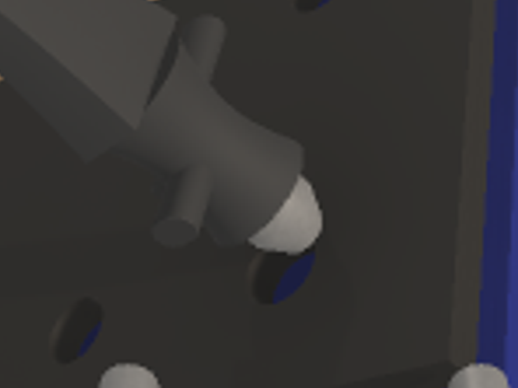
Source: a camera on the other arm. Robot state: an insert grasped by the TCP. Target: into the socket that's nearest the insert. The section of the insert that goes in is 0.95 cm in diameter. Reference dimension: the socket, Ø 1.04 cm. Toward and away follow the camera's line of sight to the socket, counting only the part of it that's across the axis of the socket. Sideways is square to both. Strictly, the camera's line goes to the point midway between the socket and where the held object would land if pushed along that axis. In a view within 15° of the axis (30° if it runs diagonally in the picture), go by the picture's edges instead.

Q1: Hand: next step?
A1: Swing the insert's rear end 11.0° towards the camera, pivoting on its tip. Move the insert 4.9 mm down in the image and 0.5 mm away from the camera. Then slide it straight in.
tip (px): [305, 233]
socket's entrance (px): [279, 266]
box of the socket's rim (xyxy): [245, 228, 315, 304]
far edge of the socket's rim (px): [259, 248]
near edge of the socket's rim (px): [301, 285]
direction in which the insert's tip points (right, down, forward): [0.68, 0.47, 0.56]

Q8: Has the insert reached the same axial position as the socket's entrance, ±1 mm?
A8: yes
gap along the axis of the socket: 0.7 mm
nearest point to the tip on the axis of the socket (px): [276, 263]
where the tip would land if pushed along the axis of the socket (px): [308, 236]
